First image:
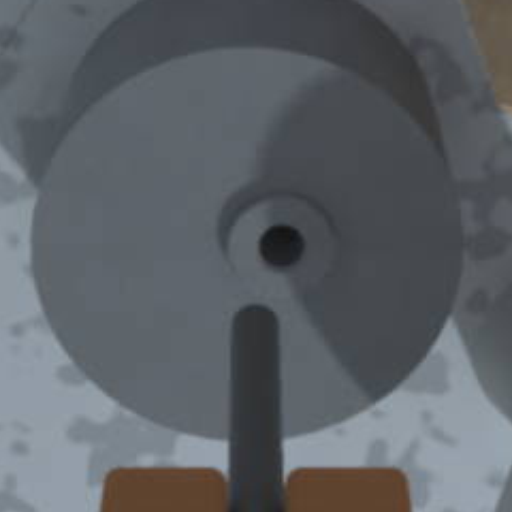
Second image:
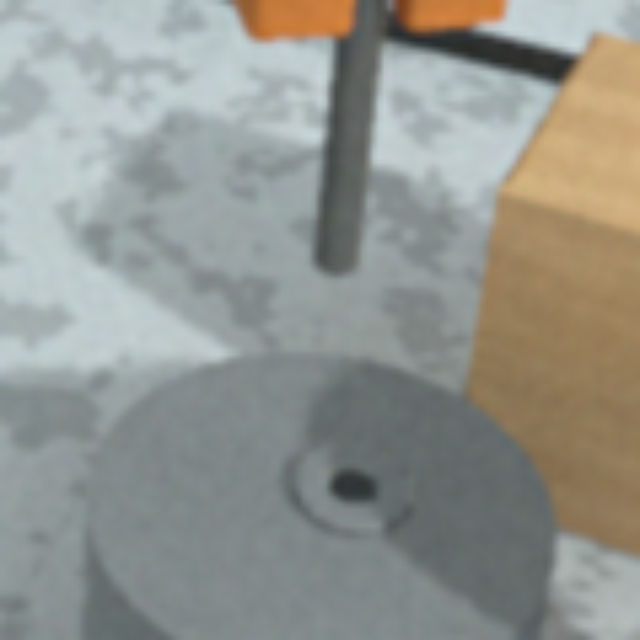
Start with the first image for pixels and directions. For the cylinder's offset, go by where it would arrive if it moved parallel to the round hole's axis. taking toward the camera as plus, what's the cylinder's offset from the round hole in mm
+5.8 mm

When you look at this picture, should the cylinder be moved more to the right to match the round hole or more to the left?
right

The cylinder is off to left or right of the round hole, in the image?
Left
